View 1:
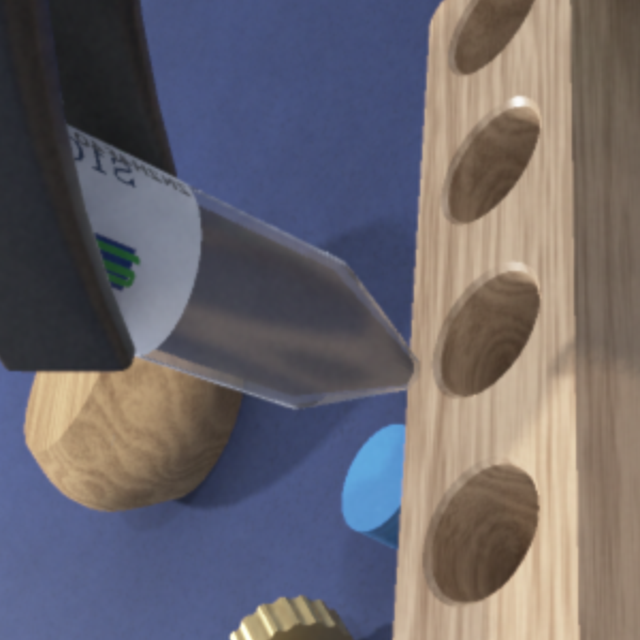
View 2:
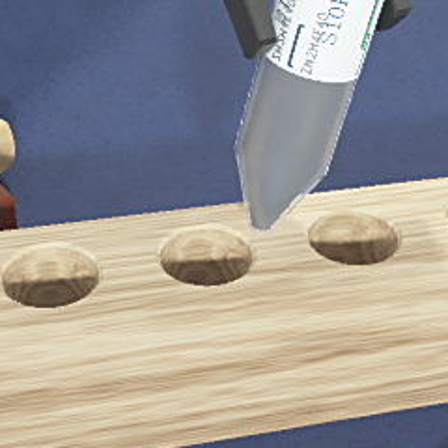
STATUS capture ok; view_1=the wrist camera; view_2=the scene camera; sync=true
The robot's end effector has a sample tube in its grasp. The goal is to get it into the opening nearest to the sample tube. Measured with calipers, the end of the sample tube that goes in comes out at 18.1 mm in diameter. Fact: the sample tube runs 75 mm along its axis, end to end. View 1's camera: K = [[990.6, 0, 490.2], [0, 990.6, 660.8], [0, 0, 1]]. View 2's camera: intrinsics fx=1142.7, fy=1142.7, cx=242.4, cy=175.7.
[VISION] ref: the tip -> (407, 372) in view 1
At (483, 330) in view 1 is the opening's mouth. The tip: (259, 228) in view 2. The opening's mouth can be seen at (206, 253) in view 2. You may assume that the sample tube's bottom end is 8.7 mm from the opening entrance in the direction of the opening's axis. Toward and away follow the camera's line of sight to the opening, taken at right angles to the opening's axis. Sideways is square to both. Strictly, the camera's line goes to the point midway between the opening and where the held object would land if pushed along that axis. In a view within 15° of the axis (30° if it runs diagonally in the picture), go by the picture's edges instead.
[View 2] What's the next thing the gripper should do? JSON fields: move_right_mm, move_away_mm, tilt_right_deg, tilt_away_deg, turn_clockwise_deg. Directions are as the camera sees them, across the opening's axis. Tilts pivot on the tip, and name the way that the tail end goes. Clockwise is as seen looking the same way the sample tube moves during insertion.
{"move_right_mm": -10.4, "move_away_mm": 2.6, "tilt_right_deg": -12, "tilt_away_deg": -5, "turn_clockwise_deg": 0}
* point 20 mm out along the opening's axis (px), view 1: (373, 249)
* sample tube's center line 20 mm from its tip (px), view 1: (285, 322)
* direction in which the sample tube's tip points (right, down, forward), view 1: [0.65, 0.07, 0.76]
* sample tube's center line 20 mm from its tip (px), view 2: (286, 140)
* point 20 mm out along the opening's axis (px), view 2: (207, 171)
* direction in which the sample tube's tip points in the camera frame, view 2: [-0.24, 0.84, 0.48]
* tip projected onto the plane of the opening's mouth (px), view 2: (257, 263)
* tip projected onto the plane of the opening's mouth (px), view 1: (454, 402)
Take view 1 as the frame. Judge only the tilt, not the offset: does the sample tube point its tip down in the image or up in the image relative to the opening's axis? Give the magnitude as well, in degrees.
8° up
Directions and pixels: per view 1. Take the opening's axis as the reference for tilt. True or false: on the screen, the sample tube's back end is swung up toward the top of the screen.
False
